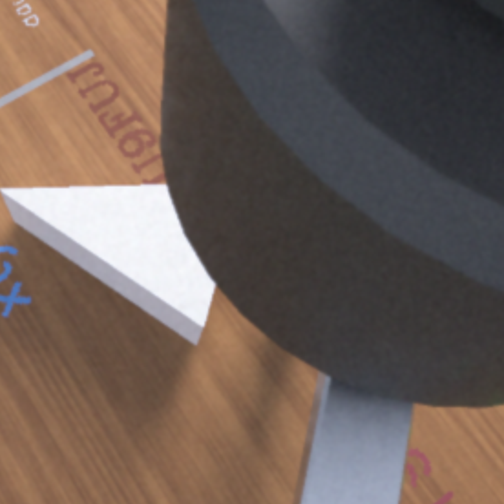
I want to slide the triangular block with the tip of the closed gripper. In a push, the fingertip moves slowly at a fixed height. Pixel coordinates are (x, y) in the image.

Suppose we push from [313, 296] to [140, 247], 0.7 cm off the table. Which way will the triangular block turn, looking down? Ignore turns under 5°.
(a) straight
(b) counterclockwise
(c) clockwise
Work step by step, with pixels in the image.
In the image, it goes mostly left.
The center of mass is at [146, 245]. Projected to the push's height, it's at [146, 250].
The push's line passes through the center of mass.
Pushing left, through the center of mass, slides it with almost no turn.
Answer: a
